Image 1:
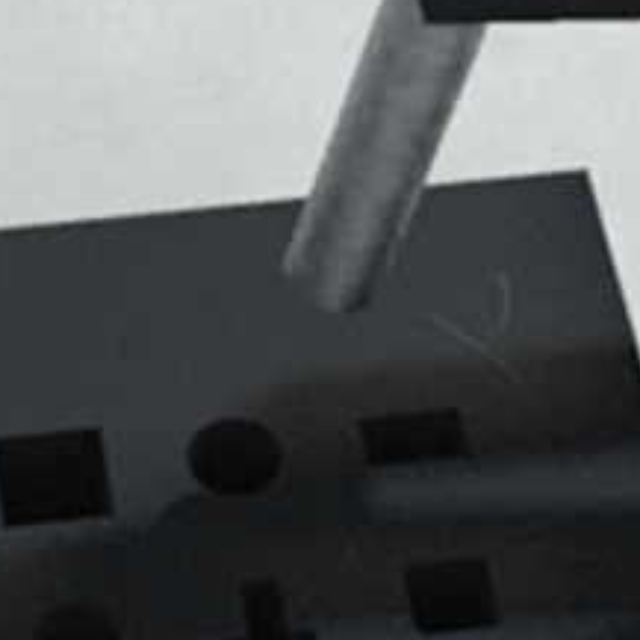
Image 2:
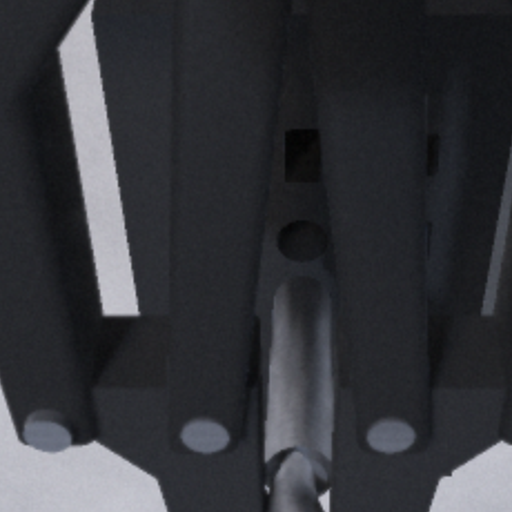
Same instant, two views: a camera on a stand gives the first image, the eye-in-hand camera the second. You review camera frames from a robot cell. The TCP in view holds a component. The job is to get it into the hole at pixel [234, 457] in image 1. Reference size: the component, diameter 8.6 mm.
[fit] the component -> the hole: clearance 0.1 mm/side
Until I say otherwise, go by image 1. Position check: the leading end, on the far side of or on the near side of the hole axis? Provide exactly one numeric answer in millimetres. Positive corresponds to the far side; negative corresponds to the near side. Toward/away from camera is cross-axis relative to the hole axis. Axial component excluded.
1.7
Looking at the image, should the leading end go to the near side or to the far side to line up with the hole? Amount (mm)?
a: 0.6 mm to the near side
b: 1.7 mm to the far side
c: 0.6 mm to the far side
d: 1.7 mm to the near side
d
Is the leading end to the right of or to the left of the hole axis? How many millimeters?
Right, 7.5 mm
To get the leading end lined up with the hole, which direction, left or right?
Left
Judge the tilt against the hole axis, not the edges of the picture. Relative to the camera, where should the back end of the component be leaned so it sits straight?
Toward the camera
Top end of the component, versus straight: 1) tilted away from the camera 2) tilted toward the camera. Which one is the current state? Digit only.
1
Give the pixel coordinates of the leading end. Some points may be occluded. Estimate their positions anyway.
(330, 280)
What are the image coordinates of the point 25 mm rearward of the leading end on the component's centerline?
(412, 70)
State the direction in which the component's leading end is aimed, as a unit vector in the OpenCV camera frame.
[-0.24, 0.57, 0.79]
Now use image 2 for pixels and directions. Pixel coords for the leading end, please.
(302, 299)
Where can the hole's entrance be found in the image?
(302, 241)
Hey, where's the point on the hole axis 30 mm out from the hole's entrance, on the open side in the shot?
(302, 366)
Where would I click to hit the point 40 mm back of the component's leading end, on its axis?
(299, 460)
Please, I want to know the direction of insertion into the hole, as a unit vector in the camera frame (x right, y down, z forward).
[0.00, -0.80, 0.61]
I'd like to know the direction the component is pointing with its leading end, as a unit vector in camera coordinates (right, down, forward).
[0.01, -0.65, 0.76]
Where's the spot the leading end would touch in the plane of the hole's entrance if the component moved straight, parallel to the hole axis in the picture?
(301, 203)
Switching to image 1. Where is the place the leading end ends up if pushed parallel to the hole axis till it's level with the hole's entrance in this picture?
(317, 446)
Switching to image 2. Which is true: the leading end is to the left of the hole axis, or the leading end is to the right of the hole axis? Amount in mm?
Left, 0.1 mm
